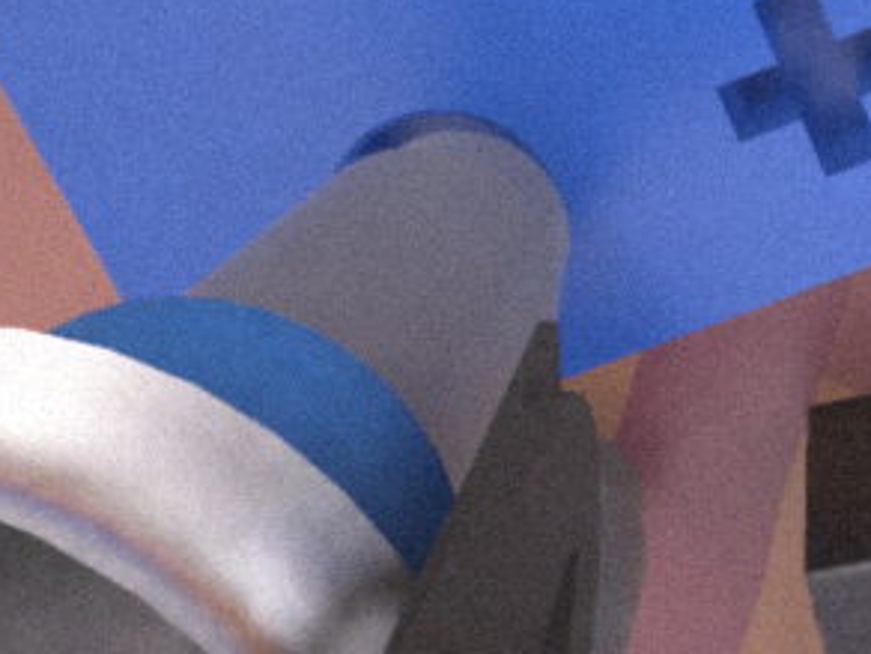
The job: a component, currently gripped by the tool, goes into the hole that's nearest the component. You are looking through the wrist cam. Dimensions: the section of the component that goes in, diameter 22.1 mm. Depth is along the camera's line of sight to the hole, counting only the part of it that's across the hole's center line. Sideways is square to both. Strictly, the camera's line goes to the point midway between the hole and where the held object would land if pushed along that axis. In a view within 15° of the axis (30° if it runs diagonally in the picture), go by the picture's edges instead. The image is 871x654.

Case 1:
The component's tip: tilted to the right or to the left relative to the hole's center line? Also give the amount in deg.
3 degrees right
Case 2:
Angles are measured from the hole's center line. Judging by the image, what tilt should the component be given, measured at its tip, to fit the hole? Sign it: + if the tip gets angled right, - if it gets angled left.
-3°
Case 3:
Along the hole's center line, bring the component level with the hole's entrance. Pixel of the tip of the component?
x=488, y=197
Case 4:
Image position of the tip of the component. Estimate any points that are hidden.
x=467, y=229
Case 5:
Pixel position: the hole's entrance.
x=445, y=224
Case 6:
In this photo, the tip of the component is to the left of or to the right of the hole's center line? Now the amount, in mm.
2.2 mm right
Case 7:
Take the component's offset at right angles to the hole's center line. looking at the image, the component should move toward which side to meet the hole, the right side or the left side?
the left side
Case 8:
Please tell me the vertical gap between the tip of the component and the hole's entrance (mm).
7.4
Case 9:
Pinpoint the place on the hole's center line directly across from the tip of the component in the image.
x=421, y=257
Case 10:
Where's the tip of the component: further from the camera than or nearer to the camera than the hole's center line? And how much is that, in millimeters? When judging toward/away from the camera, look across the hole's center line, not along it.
5.5 mm nearer
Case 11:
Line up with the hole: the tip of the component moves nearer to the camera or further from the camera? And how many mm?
5.5 mm further
